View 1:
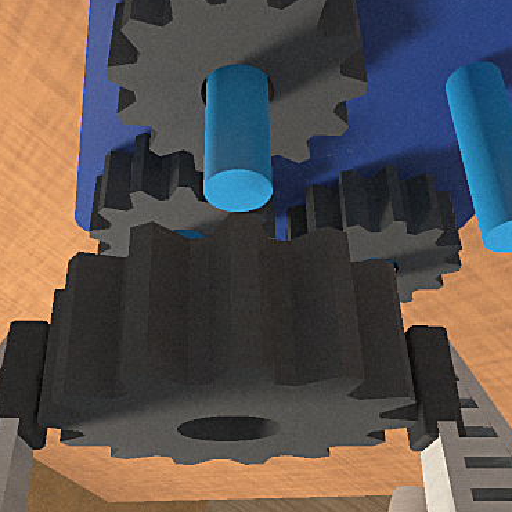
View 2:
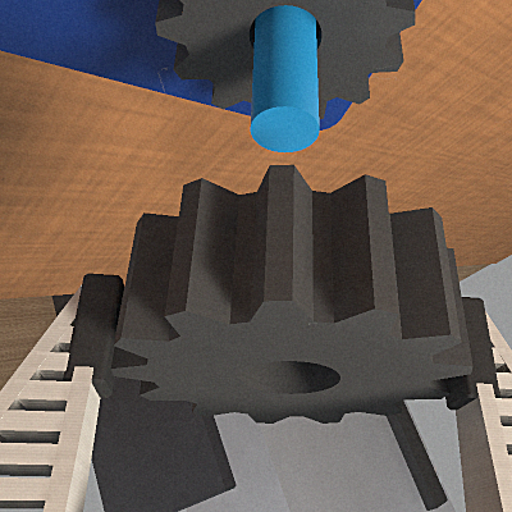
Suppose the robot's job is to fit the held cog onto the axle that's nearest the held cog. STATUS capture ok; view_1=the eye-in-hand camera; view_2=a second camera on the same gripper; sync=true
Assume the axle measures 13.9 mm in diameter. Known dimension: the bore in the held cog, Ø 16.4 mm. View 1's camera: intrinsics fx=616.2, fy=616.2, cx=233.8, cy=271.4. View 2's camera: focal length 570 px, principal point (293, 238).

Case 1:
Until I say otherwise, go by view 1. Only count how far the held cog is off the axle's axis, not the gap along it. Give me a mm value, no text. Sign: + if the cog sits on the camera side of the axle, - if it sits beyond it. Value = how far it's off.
4.5

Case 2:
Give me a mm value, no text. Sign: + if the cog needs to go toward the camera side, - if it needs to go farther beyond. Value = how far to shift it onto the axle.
-4.5

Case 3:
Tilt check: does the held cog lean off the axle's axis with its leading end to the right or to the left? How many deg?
left, 1°

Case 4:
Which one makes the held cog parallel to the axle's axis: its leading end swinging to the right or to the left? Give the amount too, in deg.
right, 1°

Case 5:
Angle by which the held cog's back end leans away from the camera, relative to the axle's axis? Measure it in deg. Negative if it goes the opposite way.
+2

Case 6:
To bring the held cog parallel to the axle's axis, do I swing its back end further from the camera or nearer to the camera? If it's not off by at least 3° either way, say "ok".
ok

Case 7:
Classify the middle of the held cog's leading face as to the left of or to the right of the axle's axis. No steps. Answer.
left

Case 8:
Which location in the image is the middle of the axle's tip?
(237, 191)

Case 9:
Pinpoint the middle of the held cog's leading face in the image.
(227, 306)

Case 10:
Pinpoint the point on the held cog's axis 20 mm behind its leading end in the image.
(229, 421)

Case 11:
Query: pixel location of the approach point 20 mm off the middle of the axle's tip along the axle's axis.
(238, 277)

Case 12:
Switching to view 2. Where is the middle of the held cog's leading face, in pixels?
(292, 265)

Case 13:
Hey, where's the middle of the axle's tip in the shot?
(284, 130)

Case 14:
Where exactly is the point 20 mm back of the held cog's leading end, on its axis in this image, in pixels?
(290, 371)

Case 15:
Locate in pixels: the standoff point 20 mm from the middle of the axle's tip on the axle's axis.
(284, 214)

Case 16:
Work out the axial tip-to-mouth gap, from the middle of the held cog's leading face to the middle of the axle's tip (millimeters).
28.1 mm

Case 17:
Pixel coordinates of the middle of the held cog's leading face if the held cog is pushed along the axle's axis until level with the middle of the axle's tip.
(291, 145)

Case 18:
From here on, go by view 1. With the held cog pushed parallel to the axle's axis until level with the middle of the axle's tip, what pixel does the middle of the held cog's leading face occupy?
(228, 177)
